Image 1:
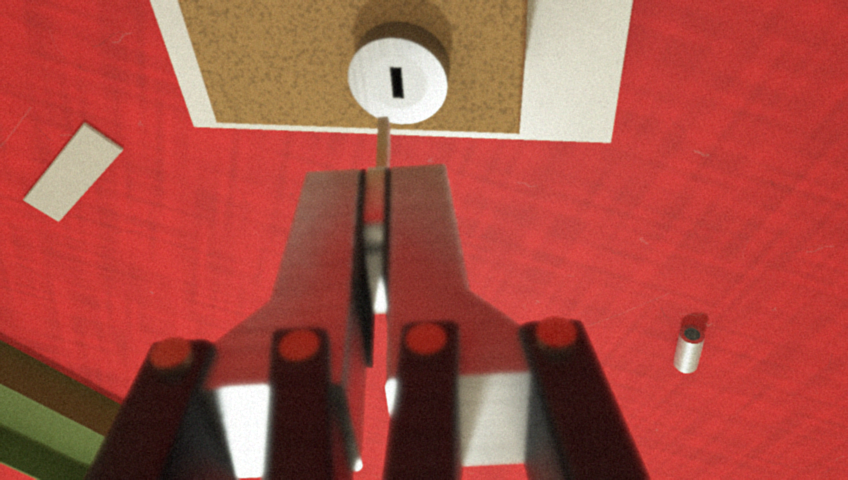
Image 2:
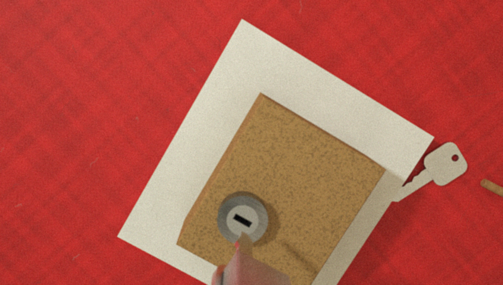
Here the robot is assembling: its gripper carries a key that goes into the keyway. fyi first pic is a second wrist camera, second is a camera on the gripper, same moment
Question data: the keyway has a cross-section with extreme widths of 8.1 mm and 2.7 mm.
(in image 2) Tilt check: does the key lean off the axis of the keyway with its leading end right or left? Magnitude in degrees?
right, 2°

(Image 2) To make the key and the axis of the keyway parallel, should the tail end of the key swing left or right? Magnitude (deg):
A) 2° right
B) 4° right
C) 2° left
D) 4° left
A

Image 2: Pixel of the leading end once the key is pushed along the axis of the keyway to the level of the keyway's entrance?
[242, 220]

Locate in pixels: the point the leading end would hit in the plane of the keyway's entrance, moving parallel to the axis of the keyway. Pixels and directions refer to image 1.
[397, 82]

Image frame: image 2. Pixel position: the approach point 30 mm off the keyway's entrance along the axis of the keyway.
[243, 251]

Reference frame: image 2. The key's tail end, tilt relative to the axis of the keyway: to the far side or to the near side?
far side

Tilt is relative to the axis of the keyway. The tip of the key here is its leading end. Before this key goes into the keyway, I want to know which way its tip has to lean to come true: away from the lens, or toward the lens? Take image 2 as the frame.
Away from the lens

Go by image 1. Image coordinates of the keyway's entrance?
[397, 82]

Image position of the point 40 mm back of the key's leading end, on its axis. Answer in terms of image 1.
[380, 260]

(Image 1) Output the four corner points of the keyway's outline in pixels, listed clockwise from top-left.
[389, 66], [401, 66], [404, 98], [392, 98]

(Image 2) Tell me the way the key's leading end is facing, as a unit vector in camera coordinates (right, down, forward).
[0.00, -0.33, 0.94]

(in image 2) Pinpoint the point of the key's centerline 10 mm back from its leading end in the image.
[242, 249]

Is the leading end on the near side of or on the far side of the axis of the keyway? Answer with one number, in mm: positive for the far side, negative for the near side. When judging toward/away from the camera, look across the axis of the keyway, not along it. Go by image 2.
0

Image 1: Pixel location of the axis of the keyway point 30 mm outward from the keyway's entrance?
[370, 173]

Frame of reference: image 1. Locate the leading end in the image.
[385, 123]

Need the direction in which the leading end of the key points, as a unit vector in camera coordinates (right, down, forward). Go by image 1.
[-0.02, -0.65, 0.76]

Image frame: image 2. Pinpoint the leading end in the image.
[242, 234]

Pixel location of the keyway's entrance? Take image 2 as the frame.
[242, 220]

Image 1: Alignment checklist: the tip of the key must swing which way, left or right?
right

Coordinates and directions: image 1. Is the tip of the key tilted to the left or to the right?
The tip is tilted to the left.

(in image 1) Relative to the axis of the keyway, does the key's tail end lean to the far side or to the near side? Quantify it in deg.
near side, 7°

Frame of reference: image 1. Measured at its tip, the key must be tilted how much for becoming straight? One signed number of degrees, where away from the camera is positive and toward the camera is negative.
-7°
